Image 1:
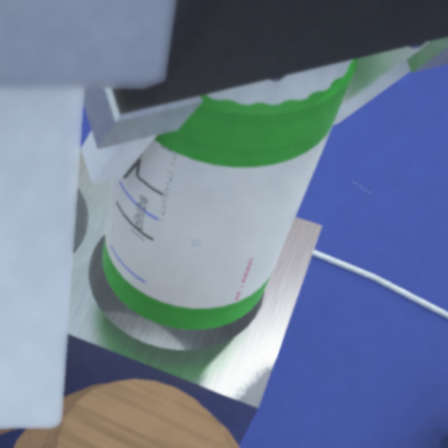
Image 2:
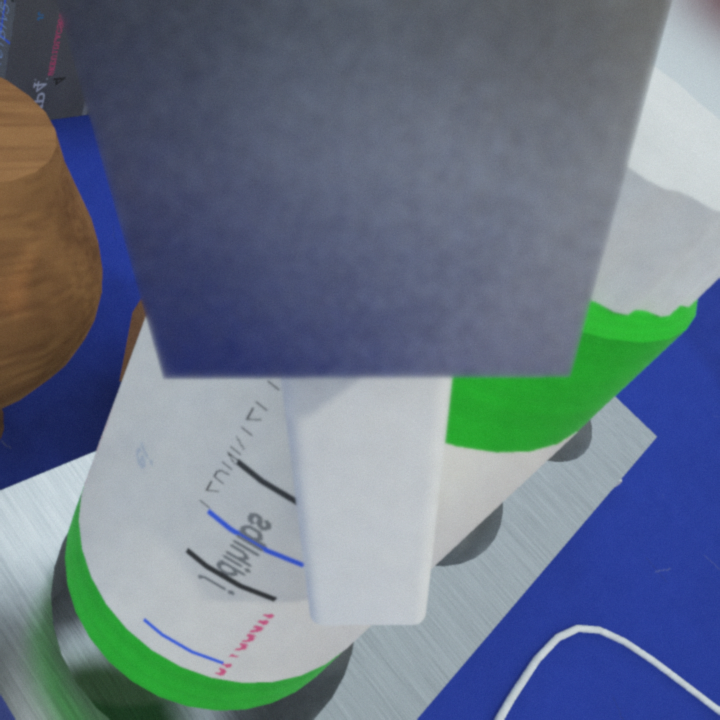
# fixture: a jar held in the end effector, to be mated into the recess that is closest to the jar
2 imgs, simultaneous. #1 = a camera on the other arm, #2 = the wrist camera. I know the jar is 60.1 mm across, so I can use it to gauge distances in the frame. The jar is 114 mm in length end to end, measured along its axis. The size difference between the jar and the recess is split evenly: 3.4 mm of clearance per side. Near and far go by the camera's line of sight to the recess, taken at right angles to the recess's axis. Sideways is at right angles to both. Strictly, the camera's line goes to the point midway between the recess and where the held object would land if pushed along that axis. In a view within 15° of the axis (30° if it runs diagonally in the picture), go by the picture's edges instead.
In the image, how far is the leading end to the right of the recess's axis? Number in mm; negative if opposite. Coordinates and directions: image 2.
-3.0
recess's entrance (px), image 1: [175, 275]
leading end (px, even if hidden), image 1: [183, 264]
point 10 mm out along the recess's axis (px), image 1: [179, 259]
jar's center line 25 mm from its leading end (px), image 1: [195, 220]
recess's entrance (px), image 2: [217, 587]
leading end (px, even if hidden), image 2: [219, 558]
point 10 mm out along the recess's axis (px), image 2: [233, 565]
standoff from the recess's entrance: 11.0 mm
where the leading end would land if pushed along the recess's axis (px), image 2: [203, 583]
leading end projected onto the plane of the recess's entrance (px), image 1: [178, 282]
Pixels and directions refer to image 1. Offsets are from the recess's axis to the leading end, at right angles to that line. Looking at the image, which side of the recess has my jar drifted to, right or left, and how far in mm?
Right, 1.8 mm
